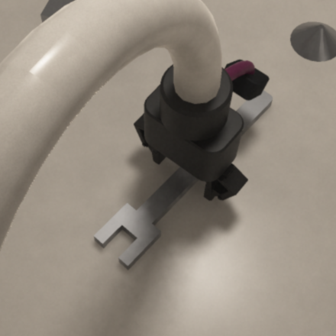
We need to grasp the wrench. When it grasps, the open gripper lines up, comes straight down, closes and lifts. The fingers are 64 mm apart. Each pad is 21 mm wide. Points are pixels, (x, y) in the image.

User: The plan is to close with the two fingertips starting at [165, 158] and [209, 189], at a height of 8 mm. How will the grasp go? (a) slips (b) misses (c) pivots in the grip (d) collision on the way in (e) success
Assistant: e
